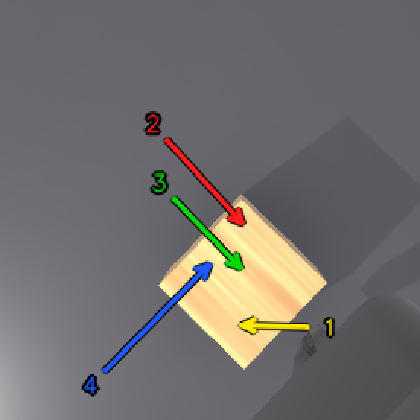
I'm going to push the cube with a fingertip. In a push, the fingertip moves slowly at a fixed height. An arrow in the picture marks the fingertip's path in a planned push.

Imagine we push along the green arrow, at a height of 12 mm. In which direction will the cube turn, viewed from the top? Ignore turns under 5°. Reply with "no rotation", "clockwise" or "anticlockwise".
no rotation
